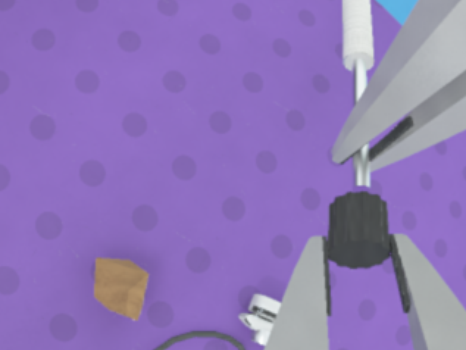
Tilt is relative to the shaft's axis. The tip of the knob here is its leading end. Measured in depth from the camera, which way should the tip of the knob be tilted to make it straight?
Toward the camera
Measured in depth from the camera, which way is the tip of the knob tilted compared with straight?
Away from the camera
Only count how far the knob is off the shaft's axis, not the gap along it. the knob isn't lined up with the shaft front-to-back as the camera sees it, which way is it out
forward, toward the camera
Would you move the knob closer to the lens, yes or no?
No
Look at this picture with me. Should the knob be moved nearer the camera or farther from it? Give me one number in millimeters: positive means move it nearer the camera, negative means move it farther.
-5 mm
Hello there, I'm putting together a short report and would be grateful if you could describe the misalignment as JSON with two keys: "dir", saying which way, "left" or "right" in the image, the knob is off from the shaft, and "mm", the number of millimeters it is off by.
{"dir": "left", "mm": 1}
